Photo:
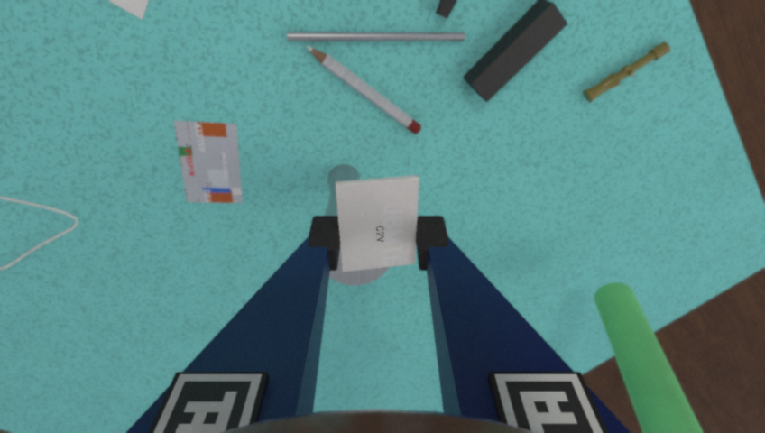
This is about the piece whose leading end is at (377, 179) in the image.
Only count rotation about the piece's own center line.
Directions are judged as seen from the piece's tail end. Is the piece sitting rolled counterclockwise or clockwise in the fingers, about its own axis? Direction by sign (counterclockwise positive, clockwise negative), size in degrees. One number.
-8.6
